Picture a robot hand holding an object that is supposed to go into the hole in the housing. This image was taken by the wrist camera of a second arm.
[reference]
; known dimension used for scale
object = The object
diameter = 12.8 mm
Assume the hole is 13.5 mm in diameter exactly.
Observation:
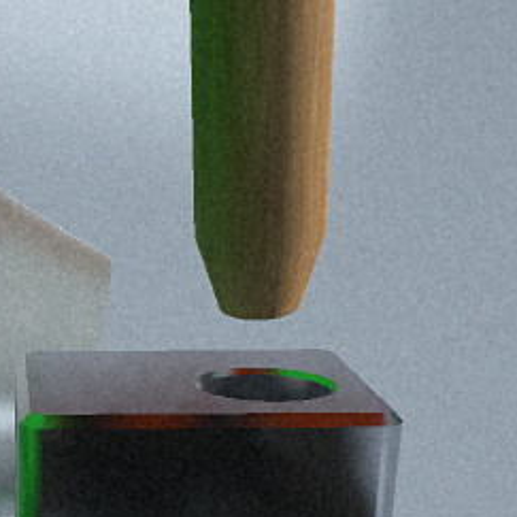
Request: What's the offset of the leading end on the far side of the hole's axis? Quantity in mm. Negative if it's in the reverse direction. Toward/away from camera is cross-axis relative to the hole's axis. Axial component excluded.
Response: -1
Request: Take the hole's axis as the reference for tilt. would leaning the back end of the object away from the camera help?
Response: yes
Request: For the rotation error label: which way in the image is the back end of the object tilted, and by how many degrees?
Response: Left, 3°
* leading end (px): [259, 304]
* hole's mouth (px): [265, 383]
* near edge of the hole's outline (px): [264, 399]
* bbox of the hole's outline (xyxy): [199, 369, 331, 400]
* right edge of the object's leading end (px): [301, 303]
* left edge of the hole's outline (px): [200, 381]
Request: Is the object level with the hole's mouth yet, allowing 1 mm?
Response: no
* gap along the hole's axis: 8 mm
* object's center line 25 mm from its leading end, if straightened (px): [277, 38]
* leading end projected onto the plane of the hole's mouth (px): [254, 386]
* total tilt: 13°
